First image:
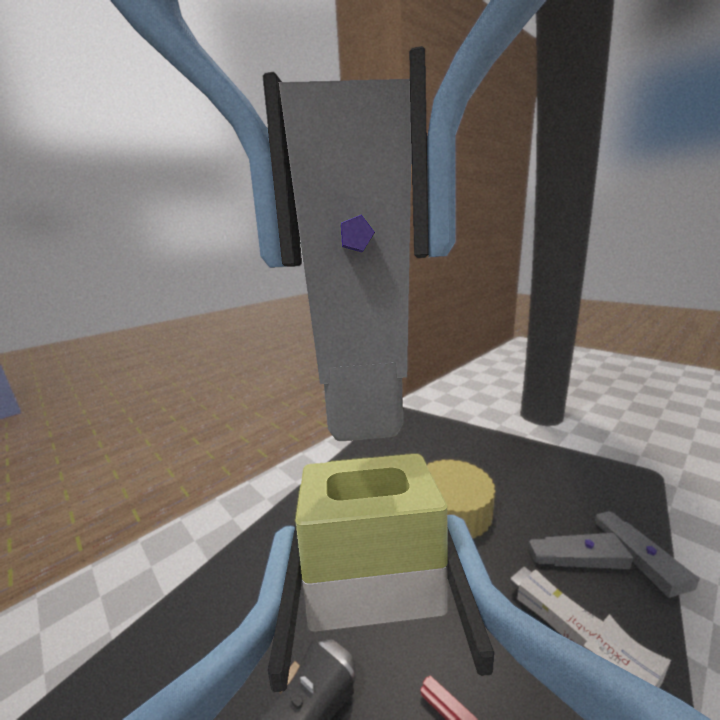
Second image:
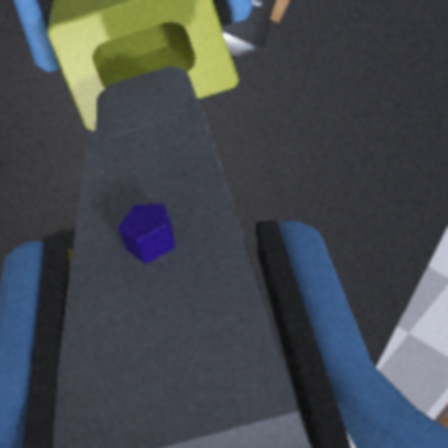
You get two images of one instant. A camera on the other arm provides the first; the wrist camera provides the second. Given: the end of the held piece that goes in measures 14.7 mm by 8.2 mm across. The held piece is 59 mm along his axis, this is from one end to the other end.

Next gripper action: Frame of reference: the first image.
It's lined up and straight, so guide it straight in.
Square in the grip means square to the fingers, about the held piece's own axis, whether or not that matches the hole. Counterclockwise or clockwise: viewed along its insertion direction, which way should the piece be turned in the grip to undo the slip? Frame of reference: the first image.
It should be turned clockwise in the grip.
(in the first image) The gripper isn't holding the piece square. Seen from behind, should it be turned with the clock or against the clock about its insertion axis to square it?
It should be turned with the clock.
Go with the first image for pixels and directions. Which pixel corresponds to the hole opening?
[367, 482]
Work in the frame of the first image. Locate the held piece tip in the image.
[365, 431]
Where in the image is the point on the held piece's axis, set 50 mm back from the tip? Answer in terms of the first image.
[348, 155]
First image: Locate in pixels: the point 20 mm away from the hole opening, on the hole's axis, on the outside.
[361, 390]
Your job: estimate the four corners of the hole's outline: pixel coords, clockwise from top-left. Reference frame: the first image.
[326, 473], [402, 466], [412, 493], [326, 502]
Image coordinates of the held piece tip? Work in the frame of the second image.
[146, 94]
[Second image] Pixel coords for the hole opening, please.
[144, 58]
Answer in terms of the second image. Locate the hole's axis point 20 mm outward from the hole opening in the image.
[151, 125]
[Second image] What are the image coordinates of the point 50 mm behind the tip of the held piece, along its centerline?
[177, 388]
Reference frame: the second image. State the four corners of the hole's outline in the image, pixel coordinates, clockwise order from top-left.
[87, 47], [182, 17], [200, 69], [107, 98]
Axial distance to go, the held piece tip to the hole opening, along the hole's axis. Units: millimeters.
11.4 mm
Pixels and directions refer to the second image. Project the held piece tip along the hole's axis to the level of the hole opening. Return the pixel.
[142, 58]
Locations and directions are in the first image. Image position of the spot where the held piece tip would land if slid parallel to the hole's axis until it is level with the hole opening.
[368, 482]
